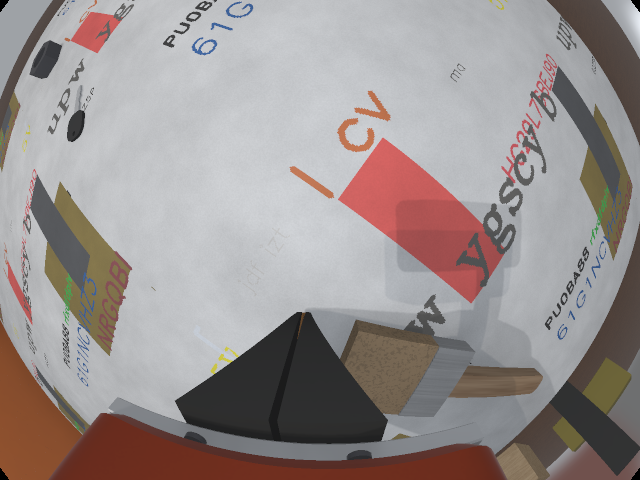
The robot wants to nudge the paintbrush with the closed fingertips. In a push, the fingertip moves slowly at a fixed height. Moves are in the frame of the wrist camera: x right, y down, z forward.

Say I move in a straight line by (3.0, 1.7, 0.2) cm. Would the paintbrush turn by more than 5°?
No.

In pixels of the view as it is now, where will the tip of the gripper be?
(365, 349)
